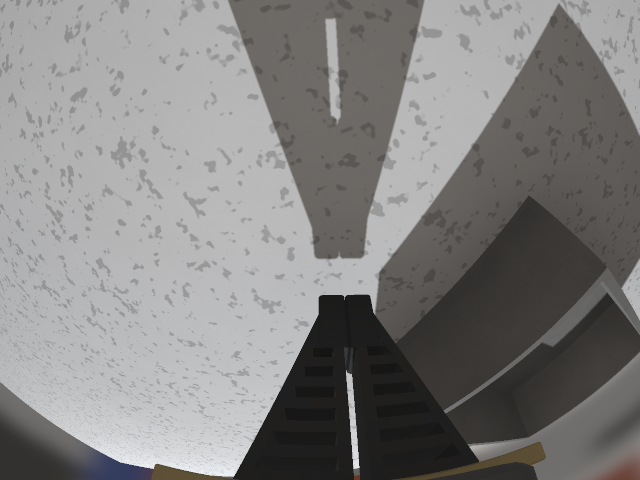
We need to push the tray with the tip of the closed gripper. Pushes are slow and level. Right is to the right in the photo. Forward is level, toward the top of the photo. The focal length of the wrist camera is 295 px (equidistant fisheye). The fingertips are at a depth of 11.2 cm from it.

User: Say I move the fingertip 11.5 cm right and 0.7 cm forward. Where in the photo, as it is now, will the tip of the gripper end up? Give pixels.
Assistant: [568, 282]

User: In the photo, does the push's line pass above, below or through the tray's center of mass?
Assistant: Above it

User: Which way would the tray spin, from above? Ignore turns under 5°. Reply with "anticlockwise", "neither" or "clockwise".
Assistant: clockwise
